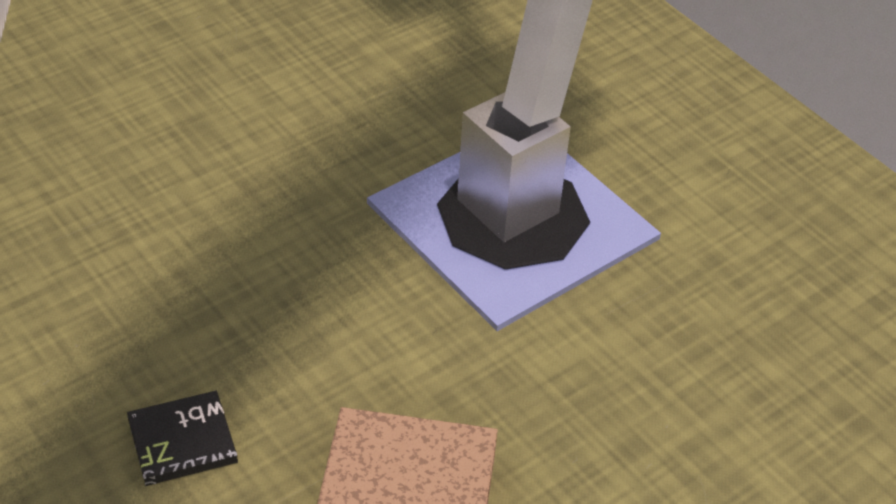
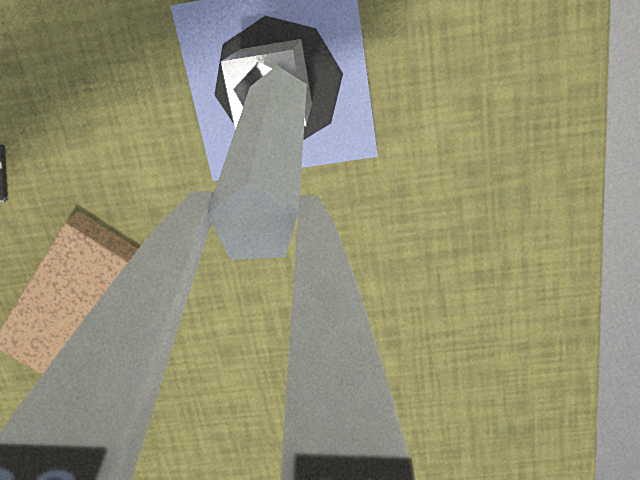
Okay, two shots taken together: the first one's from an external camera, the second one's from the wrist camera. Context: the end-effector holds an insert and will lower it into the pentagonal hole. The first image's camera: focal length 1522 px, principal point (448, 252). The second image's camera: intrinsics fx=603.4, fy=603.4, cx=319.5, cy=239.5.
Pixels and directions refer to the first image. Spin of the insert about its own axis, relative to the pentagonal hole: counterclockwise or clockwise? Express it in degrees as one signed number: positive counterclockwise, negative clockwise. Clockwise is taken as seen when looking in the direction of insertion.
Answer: -7
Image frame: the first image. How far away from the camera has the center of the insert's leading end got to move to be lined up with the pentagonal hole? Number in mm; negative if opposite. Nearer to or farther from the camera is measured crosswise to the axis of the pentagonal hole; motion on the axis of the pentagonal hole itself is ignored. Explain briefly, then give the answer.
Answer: The first image: leading end at (531, 104), pentagonal hole at (516, 119)
The second image: leading end at (279, 94), pentagonal hole at (264, 94)
Let g be the gap along the axis, d the offset away from the first image's camera, and s the offset to the right in the first image
s ≈ 5.4 mm
In the first image it looks 6.6 mm out along the axis: 0.75 g + 0.66 d = 6.6
In the second image it looks -3.5 mm out along the axis: 0.21 g - 0.98 d - 0.06 s = -3.5
Solving: g = 5.0 mm, d = 4.3 mm
Answer: -4.3
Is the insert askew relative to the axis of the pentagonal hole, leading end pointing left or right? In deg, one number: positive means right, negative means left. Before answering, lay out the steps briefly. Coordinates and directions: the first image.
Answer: Leading end at (531, 104)
50 mm back along its center line: (555, 14)
If it were straight, that would be at (542, 5)
The difference has a component of 13.8 px right
At about 2.61 px/mm, that's 13.8 / 2.61 = 5.3 mm
Its back end leans asin(5.3 / 50) = 6° that way, so its leading end points left
Answer: -6
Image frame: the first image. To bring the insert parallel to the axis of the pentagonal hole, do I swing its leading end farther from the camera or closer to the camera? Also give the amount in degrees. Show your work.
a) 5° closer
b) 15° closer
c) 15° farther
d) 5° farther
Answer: Leading end at (531, 104)
50 mm back along its center line: (555, 14)
If it were straight, that would be at (542, 5)
The difference has a component of 6.5 px closer to the camera
At about 1.58 px/mm, that's 6.5 / 1.58 = 4.1 mm
Its back end leans asin(4.1 / 50) = 5° that way, so its leading end points farther from the camera
Answer: a
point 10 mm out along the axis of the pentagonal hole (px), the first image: (518, 100)
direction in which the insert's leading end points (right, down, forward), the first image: [-0.14, 0.62, 0.78]
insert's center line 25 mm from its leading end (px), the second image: (275, 114)
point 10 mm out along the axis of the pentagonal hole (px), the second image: (261, 98)
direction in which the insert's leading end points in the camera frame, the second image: [0.00, -0.51, 0.86]
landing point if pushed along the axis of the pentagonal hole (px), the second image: (280, 92)
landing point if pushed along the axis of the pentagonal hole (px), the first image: (530, 113)
